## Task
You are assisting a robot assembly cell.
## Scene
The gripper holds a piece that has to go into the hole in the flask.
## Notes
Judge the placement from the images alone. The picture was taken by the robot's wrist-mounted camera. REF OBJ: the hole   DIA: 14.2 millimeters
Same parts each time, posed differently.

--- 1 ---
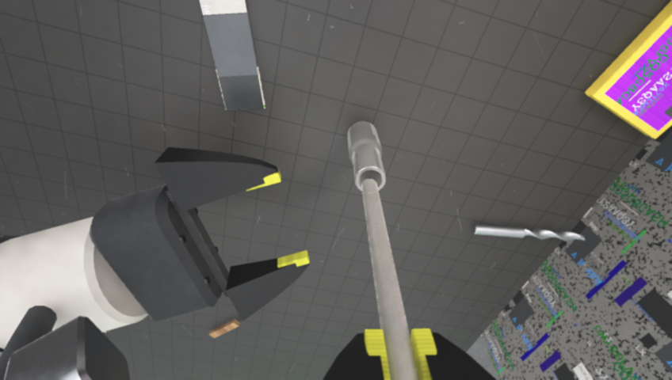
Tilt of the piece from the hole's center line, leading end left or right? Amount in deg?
0 degrees
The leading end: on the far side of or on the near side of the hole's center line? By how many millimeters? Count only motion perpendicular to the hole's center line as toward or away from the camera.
1.1 mm to the near side
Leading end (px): [369, 185]
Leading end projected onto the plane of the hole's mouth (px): [368, 179]

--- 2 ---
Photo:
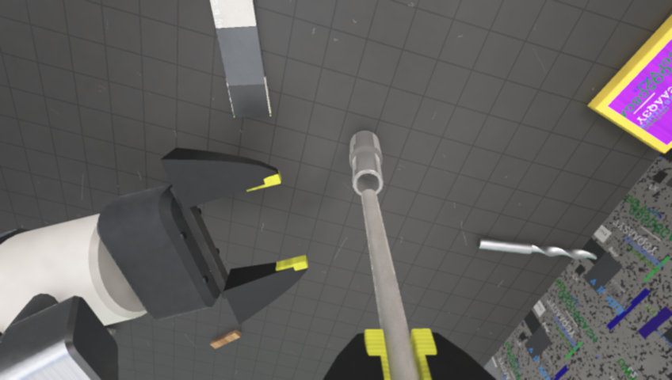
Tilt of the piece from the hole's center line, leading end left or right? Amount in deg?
3 degrees left
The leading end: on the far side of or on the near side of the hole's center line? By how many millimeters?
3.5 mm to the far side
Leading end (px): [368, 195]
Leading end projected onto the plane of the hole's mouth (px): [368, 189]
